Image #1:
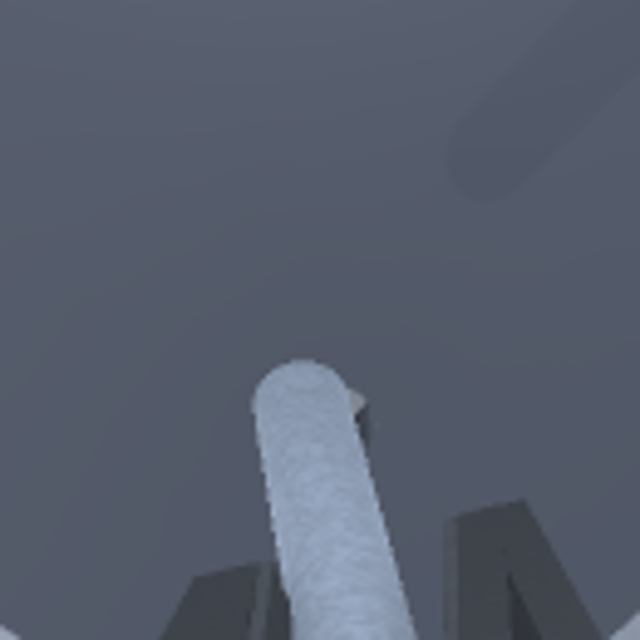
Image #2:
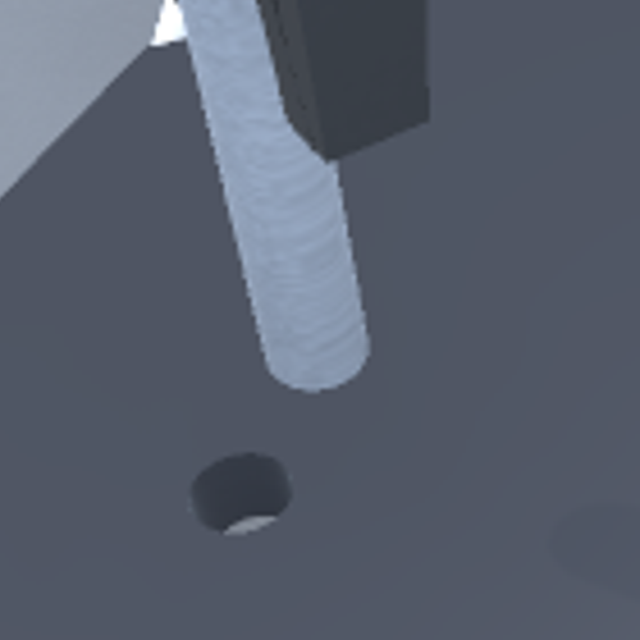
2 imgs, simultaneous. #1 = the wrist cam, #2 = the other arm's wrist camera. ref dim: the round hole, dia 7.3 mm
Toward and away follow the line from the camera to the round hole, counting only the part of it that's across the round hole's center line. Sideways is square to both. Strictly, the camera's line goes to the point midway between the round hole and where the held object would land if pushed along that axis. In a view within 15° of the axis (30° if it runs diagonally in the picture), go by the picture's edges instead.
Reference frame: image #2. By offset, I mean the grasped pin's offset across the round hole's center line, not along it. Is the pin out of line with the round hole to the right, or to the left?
right

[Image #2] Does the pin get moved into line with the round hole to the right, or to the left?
left

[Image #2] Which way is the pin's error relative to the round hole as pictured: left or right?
Right

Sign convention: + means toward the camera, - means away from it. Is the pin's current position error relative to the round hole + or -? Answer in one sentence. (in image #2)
The error is -.

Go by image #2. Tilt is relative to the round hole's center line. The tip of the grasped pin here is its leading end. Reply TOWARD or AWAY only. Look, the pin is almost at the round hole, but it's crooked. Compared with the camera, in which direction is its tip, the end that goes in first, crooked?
AWAY
